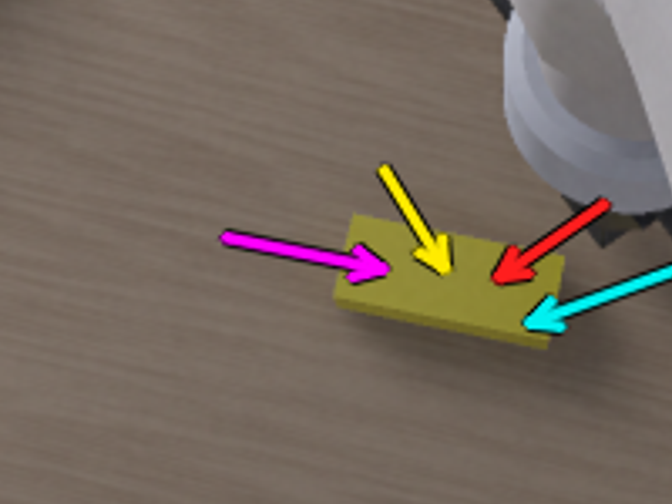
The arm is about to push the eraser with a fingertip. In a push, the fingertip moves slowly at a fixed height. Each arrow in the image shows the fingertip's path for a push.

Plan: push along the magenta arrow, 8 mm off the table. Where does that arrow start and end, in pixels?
From (226, 237) to (381, 268)

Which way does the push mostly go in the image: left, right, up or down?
right

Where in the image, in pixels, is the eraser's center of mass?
(450, 281)

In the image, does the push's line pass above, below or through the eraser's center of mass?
Through it

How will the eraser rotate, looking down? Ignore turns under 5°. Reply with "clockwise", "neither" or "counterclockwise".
neither
